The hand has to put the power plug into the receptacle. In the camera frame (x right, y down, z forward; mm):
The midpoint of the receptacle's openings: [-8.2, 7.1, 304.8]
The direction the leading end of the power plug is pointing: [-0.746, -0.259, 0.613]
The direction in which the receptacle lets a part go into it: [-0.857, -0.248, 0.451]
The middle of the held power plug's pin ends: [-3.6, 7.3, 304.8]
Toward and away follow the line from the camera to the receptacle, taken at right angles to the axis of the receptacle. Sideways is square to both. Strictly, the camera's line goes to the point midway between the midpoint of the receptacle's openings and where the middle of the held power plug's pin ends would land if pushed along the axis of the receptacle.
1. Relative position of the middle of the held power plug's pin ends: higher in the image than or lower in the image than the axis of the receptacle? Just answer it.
higher
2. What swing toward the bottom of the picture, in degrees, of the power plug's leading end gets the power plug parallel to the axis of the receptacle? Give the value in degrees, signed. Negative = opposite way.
3
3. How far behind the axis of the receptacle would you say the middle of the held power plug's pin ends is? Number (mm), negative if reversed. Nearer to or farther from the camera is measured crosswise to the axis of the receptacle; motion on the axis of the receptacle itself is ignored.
1.9
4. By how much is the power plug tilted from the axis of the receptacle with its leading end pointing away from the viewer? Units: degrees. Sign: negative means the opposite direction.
11
